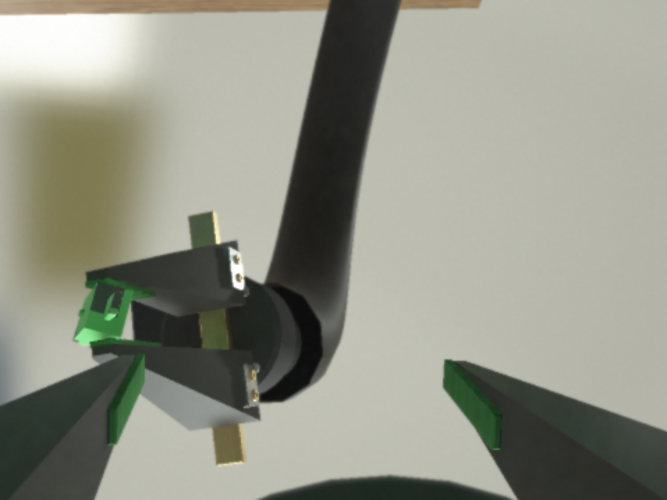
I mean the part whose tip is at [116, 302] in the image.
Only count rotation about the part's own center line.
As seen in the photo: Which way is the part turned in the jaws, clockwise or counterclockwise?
clockwise
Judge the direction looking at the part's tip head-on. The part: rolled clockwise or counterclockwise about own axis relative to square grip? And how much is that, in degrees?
20 deg clockwise
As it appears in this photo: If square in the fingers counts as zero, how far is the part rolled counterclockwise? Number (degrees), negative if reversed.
-20
